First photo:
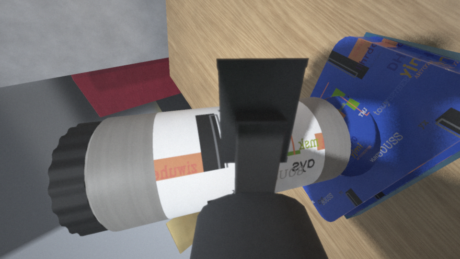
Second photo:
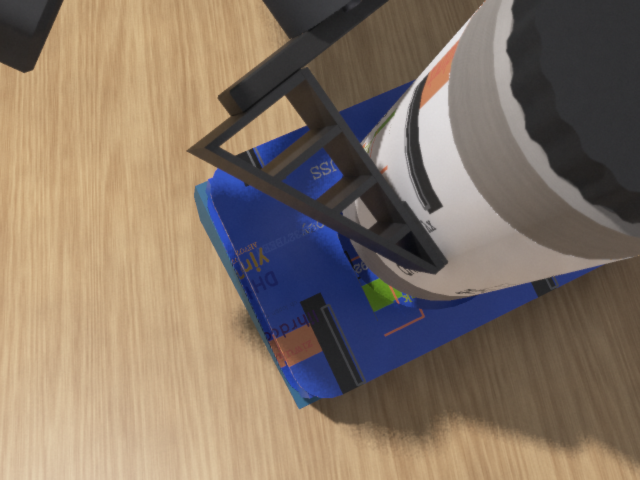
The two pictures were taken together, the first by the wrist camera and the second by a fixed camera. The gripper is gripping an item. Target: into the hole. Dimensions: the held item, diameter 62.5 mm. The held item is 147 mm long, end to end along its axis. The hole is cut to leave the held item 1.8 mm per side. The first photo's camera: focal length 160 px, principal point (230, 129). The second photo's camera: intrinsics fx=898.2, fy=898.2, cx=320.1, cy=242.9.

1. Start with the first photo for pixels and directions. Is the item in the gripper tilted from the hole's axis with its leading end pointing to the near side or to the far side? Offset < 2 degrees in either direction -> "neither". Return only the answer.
neither

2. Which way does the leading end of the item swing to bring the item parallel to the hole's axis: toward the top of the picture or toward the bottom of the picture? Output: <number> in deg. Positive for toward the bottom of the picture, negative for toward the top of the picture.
0

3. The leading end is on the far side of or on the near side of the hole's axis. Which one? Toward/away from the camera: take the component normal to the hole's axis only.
near side
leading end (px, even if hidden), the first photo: (313, 137)
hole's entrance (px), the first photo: (335, 136)
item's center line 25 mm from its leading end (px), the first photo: (285, 142)
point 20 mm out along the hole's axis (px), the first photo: (314, 140)
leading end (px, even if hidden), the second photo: (435, 204)
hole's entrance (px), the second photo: (428, 215)
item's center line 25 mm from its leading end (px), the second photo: (461, 188)
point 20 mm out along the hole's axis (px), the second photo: (445, 204)
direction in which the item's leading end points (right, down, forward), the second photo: [-0.18, 0.14, 0.97]
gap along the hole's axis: 24.1 mm
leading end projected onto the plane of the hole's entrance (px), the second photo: (415, 217)
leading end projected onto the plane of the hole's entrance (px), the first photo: (338, 133)

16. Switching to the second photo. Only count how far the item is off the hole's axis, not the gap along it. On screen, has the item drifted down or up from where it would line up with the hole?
Down

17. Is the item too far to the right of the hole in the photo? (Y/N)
N

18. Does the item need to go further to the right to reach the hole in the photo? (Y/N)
Y
